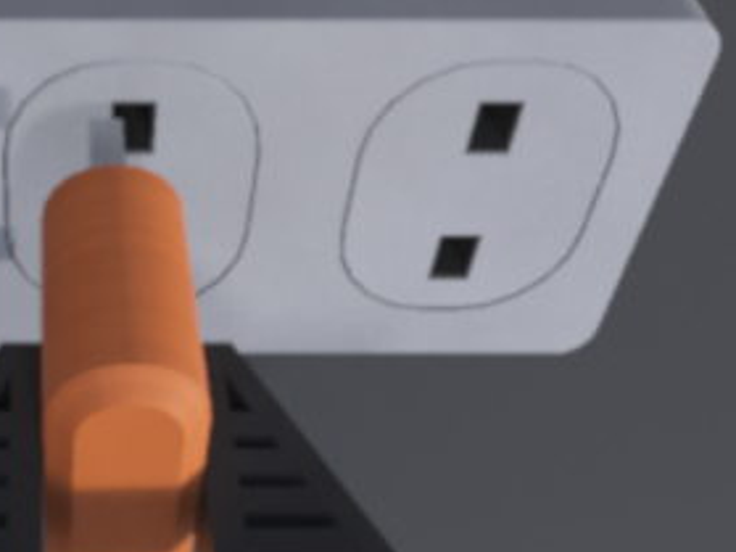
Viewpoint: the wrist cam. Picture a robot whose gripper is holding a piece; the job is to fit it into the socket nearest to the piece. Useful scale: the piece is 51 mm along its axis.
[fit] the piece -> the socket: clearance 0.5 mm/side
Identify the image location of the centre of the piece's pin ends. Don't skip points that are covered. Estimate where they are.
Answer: [101, 208]

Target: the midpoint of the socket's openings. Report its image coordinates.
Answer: [128, 196]

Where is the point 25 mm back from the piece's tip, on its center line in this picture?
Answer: [111, 344]

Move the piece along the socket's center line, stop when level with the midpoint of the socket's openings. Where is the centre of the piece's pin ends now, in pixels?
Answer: [100, 175]

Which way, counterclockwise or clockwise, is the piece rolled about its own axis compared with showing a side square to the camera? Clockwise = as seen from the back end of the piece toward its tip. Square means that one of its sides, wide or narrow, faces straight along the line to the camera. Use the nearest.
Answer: Clockwise

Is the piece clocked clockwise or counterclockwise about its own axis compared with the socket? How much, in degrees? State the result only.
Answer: 0 deg

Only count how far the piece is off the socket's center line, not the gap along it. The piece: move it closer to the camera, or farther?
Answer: Farther

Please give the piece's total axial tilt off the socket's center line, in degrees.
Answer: 1
